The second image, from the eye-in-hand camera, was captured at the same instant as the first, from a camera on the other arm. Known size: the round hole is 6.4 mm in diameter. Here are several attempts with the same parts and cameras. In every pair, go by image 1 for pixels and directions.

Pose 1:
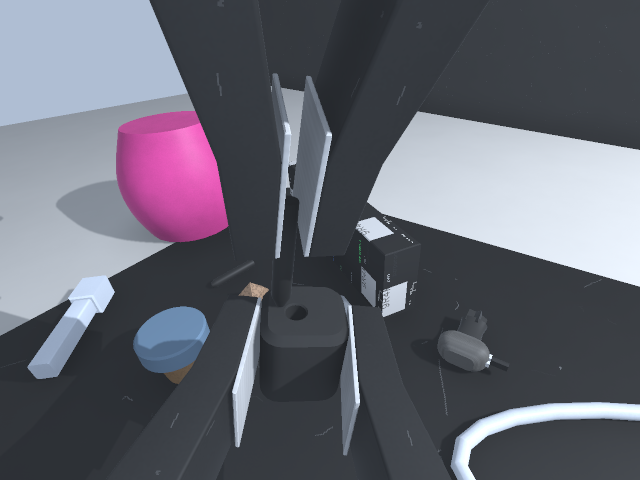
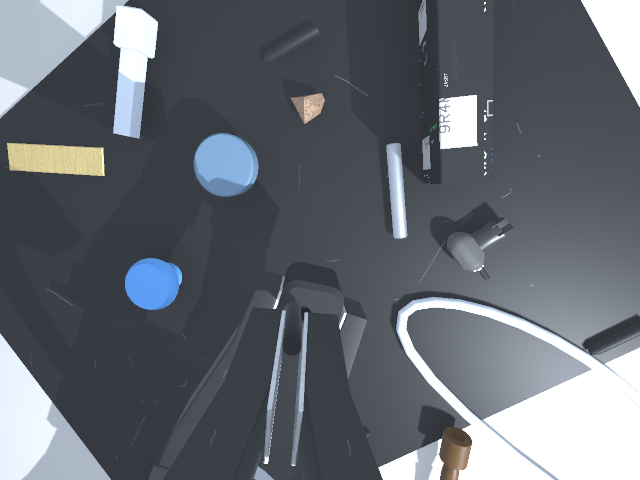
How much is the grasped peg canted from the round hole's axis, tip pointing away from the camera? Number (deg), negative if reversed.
-3
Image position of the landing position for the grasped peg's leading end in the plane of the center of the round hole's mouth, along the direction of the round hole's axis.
(280, 304)
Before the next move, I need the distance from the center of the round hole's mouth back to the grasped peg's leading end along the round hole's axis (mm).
0 mm

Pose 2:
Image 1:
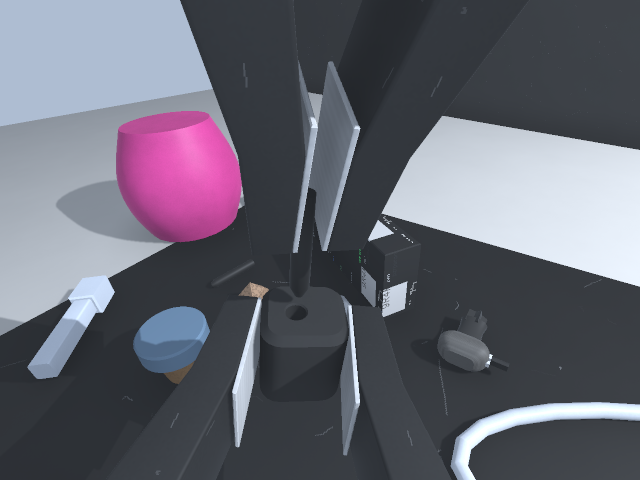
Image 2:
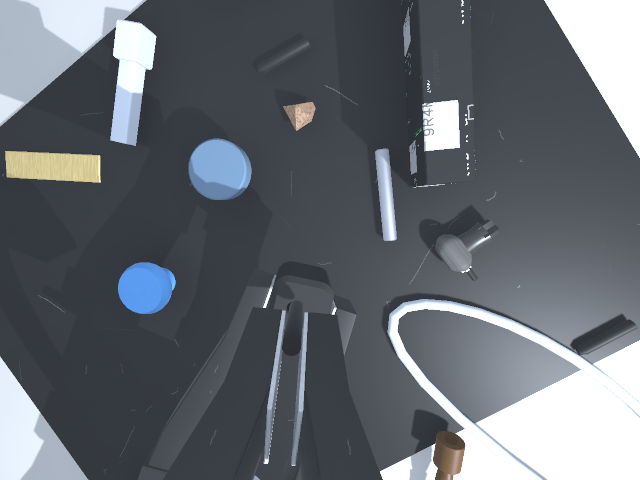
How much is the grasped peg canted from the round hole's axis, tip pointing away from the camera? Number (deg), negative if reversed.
2
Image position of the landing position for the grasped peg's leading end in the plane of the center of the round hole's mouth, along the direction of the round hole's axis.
(298, 302)
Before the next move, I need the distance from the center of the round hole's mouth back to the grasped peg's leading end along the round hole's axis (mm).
4 mm
